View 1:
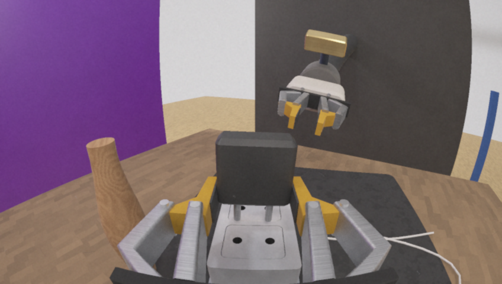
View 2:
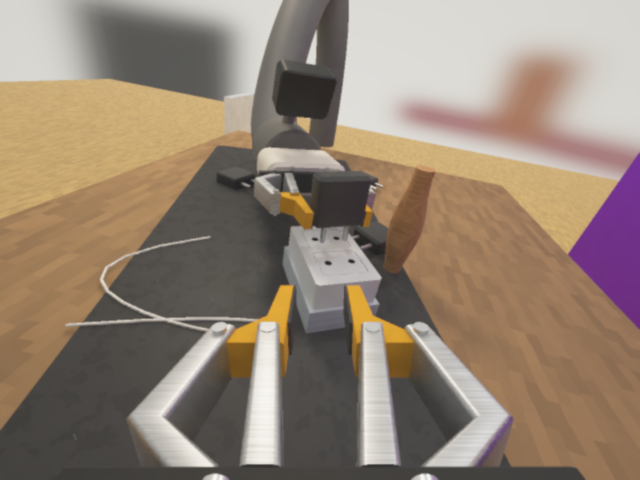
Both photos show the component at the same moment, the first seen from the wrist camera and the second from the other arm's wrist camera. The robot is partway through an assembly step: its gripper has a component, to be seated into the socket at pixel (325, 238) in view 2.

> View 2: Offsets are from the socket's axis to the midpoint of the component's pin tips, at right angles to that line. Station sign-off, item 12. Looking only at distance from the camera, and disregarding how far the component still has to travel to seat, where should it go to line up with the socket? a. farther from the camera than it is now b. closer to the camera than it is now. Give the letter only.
a
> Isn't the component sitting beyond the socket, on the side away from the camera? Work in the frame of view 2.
No
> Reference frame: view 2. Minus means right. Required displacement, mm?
6.4 mm
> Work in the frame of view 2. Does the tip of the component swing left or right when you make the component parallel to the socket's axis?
left
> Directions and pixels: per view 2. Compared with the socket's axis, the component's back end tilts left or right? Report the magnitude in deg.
3° left
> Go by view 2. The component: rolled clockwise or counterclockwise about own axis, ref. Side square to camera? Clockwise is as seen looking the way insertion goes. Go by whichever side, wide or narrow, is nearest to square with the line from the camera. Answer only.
counterclockwise
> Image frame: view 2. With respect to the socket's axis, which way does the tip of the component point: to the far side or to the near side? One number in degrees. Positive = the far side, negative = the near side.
-1
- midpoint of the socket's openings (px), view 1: [253, 240]
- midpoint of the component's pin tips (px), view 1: [252, 219]
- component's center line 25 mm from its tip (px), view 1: [254, 186]
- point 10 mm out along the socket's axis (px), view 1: [253, 228]
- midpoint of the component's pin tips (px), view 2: [333, 241]
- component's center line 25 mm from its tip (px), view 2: [337, 212]
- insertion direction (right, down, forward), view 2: [-0.15, 0.85, 0.51]
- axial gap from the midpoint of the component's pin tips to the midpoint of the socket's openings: 5.8 mm
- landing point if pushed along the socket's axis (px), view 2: [332, 247]
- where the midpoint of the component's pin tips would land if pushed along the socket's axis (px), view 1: [252, 226]
